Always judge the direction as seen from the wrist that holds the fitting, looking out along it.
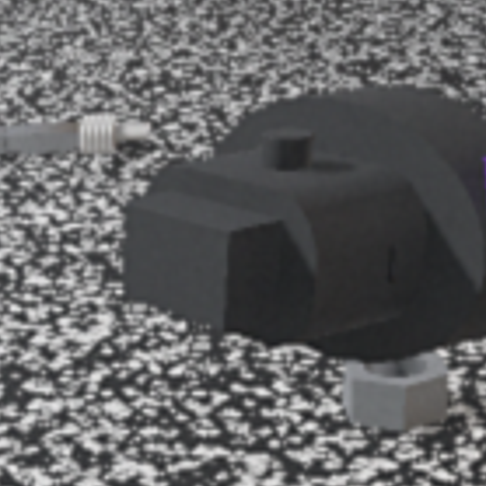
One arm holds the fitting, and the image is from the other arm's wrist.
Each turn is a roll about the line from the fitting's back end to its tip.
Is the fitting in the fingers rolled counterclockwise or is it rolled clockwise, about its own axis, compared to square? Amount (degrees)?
counterclockwise, 18 degrees
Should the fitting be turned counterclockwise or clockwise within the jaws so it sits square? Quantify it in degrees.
clockwise, 18 degrees
